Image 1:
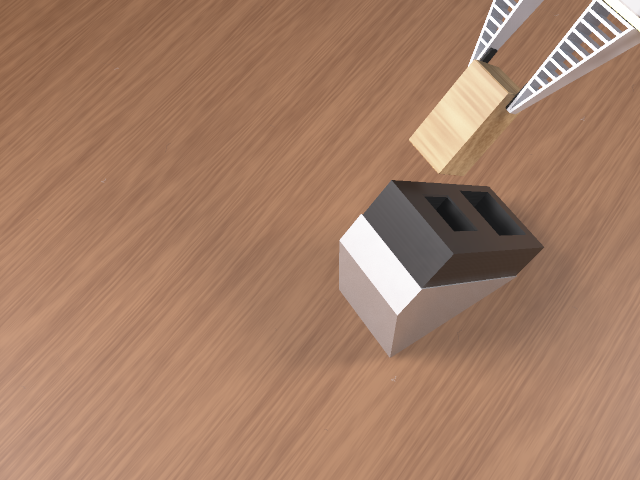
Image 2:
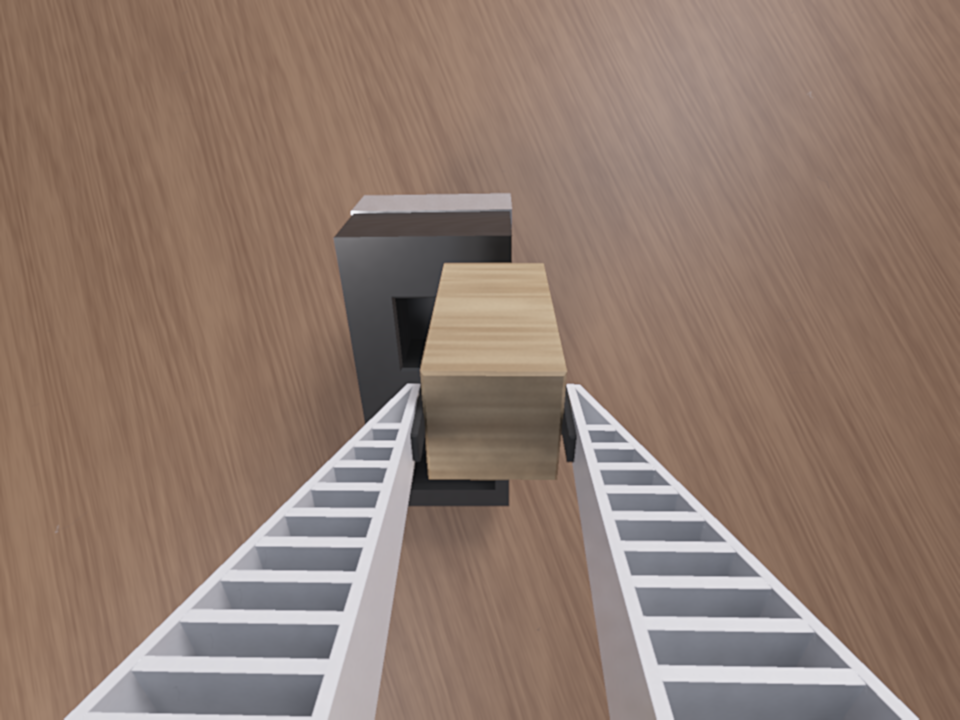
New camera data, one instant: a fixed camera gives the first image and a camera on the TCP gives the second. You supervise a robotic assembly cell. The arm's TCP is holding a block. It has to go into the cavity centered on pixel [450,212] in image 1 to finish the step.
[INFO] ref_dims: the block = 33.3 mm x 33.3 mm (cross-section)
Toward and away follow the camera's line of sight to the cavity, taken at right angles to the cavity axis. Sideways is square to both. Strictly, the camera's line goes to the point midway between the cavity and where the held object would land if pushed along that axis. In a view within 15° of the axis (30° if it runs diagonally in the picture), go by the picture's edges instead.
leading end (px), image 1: (435, 158)
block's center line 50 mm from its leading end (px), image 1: (484, 102)
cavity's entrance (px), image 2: (438, 335)
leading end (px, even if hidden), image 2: (493, 307)
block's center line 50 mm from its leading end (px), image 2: (493, 386)
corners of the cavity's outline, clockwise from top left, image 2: (394, 299), (477, 298), (479, 368), (402, 369)
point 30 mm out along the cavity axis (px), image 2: (431, 373)
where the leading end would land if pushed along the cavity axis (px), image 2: (493, 277)
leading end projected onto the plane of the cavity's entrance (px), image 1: (410, 188)
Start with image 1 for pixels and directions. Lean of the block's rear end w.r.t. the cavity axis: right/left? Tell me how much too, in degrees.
0 deg
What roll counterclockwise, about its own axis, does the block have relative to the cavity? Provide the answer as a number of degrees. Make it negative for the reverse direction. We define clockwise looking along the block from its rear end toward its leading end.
-1
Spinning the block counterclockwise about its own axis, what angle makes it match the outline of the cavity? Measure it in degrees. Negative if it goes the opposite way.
1
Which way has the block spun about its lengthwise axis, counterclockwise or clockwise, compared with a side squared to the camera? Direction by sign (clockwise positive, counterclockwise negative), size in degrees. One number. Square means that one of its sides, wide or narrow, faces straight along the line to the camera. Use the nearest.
26
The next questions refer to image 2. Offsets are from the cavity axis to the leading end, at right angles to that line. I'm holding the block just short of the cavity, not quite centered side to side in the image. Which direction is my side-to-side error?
Rightward.
